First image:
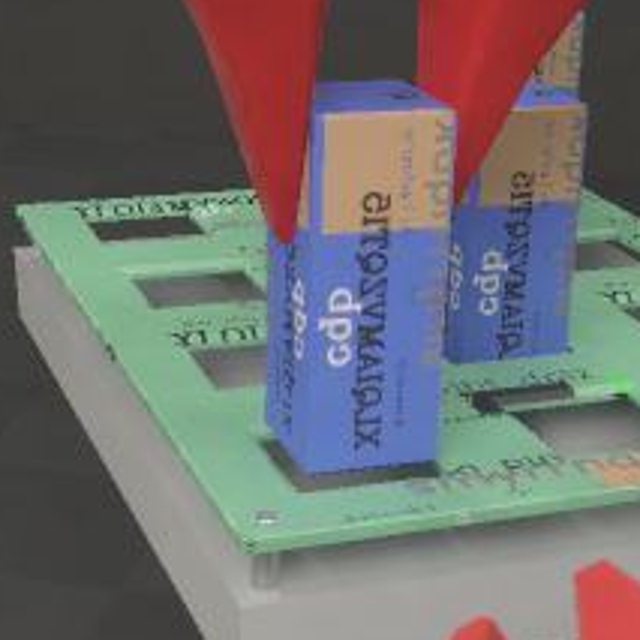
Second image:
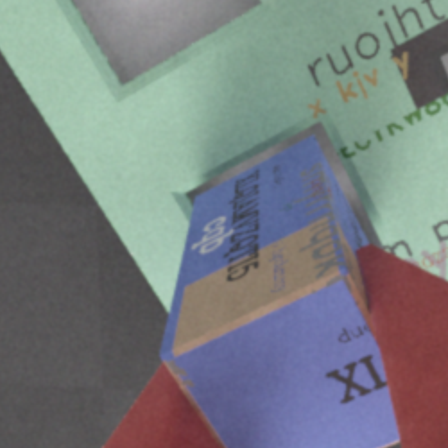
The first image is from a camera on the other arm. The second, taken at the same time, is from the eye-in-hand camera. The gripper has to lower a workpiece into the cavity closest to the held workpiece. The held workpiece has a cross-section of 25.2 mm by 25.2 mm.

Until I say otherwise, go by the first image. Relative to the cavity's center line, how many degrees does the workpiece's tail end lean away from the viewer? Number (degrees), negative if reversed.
0
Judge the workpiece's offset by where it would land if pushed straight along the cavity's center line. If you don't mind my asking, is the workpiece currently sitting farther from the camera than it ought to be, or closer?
farther
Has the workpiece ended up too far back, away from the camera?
Yes
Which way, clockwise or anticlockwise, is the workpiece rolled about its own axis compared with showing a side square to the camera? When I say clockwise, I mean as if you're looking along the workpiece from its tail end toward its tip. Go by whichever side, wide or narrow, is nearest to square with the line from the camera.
anticlockwise
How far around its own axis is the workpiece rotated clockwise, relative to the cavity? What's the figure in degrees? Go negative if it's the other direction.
0
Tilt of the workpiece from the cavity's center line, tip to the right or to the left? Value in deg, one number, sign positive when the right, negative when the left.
-1
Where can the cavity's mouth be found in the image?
(350,448)
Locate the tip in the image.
(348,444)
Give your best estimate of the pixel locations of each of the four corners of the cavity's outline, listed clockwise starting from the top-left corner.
(253,428), (394,412), (452,469), (301,488)
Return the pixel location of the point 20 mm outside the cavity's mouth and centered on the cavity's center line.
(353,346)
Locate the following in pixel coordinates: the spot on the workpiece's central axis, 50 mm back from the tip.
(357,177)
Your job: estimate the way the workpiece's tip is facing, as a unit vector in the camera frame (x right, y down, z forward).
[-0.04, 0.86, 0.51]
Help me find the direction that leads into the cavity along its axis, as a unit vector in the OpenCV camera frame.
[-0.03, 0.86, 0.51]
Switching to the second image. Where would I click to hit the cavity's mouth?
(286,224)
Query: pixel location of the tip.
(283,220)
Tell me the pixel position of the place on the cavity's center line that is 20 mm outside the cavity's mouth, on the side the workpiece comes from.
(288,264)
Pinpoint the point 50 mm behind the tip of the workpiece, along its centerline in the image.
(292,343)
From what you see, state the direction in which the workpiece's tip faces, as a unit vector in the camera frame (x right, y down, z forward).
[0.07, -0.46, 0.89]
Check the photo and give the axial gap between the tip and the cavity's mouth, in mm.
0.3 mm
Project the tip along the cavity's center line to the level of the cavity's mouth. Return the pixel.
(283,220)
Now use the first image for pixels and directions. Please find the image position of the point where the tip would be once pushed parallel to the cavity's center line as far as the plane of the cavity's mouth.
(348,446)
